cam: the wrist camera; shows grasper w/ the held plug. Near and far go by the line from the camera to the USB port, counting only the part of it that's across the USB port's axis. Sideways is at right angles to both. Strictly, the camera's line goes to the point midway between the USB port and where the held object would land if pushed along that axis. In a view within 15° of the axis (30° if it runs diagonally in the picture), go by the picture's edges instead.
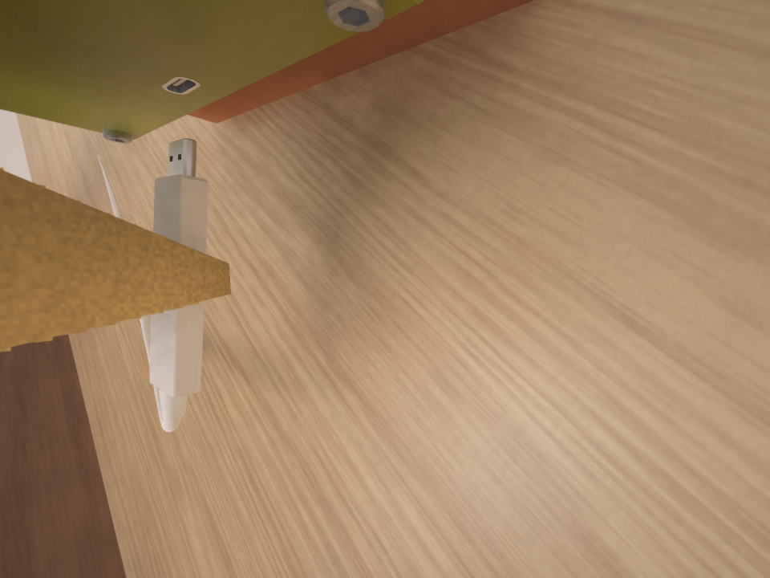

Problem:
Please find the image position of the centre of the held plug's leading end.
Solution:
(182, 141)
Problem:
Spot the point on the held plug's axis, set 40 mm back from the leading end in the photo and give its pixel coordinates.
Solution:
(175, 346)
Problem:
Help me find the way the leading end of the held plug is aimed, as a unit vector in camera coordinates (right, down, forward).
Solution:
[0.08, -0.99, -0.08]
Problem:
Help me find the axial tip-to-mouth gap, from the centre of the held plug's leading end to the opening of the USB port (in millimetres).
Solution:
10.1 mm
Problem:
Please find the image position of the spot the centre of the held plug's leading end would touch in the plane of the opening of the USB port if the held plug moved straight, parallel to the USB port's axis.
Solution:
(184, 87)
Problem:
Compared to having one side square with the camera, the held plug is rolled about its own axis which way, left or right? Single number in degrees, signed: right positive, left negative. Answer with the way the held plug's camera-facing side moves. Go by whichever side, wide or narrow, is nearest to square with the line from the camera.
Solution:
23
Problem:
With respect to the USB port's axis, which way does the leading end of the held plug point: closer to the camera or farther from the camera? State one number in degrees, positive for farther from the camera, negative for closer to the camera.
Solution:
0
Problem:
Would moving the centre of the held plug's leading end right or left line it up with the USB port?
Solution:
Left
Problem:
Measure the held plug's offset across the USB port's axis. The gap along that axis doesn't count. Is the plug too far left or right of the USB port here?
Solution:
right
